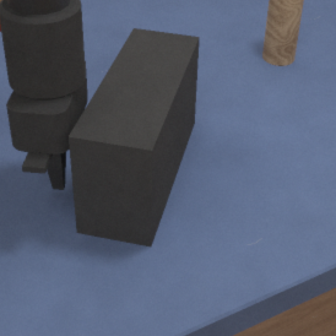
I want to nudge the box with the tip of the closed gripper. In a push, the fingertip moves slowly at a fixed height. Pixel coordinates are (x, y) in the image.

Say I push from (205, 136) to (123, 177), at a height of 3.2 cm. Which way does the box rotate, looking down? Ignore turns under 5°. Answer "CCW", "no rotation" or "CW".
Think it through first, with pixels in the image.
In the image, it goes mostly left.
The center of mass is at (141, 129). Projected to the push's height, it's at (141, 143).
The push's line passes below the center of mass.
Pushing left, below the center of mass, turns it clockwise.
Answer: CW
